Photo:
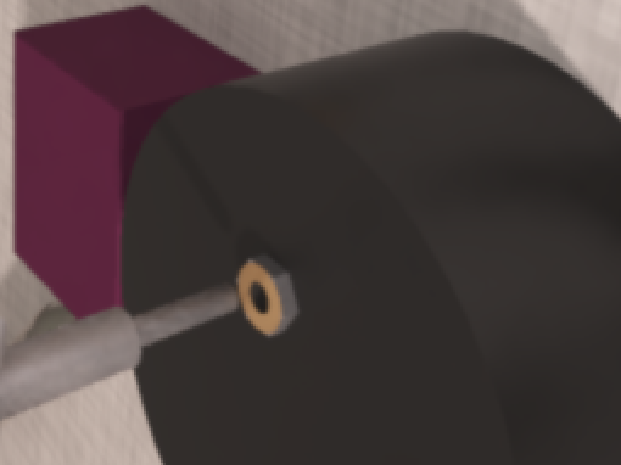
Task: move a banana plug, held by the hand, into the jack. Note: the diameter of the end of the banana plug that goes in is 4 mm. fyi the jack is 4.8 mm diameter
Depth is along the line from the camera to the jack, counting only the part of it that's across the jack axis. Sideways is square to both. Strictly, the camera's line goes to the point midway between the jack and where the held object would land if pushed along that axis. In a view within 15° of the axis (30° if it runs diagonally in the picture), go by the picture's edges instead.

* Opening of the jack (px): (259, 297)
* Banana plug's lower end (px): (232, 295)
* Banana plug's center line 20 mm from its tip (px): (111, 341)
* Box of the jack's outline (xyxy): [249, 281, 269, 314]
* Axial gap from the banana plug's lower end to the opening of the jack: 3.1 mm
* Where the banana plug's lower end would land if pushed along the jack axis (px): (250, 288)
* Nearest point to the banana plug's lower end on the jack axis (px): (242, 304)

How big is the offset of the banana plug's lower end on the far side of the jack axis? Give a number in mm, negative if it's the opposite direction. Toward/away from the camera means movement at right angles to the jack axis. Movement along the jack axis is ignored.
1.5
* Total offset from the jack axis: 2.3 mm
